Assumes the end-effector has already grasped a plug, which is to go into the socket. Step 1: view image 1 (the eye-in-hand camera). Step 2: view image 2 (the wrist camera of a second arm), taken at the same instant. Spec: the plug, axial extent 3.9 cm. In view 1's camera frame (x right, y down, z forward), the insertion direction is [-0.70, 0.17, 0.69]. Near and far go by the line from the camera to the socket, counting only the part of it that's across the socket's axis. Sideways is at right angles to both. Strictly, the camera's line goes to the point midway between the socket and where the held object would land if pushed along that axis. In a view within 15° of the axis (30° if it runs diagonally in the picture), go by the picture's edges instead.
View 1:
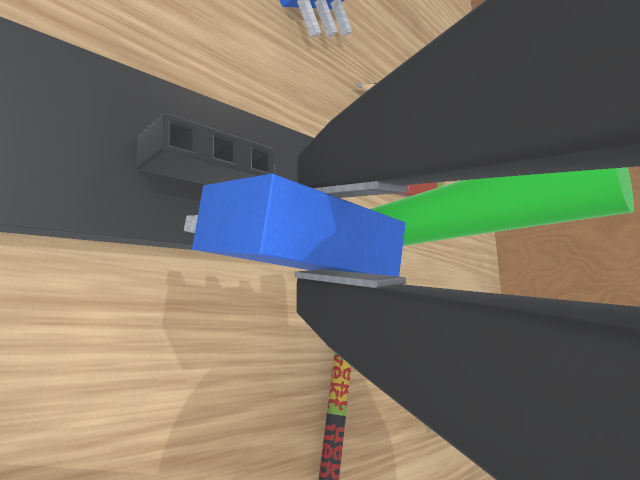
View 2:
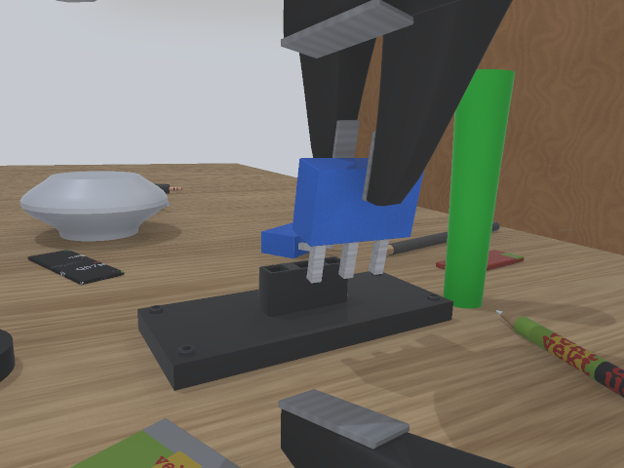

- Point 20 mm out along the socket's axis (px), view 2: [306, 211]
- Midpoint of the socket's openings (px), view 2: [305, 264]
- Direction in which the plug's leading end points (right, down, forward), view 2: [-0.11, 0.92, 0.37]
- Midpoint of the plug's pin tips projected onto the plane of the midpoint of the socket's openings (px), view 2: [345, 281]

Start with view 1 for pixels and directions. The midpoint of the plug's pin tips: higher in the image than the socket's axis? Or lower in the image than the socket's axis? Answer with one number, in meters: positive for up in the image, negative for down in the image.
-0.021

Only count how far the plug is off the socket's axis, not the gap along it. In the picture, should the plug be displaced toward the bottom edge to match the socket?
No
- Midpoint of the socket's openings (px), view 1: [225, 148]

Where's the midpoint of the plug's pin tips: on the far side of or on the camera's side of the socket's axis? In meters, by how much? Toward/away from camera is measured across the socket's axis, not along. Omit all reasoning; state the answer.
Camera's side, 0.011 m

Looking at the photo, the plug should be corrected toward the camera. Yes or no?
No
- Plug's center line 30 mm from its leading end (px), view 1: [314, 235]
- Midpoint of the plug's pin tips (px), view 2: [345, 275]

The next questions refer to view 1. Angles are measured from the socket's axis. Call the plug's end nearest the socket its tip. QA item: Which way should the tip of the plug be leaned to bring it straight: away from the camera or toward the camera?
The tip should be leaned 6° toward the camera.
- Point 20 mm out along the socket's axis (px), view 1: [271, 121]
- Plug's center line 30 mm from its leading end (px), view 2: [359, 190]
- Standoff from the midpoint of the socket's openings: 0.002 m
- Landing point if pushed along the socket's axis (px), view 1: [231, 235]
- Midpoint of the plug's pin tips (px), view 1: [235, 234]

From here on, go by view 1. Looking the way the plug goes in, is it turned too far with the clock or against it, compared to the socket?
With it

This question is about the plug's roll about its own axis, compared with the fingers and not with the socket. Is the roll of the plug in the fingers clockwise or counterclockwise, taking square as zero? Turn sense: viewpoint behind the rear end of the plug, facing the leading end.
Clockwise
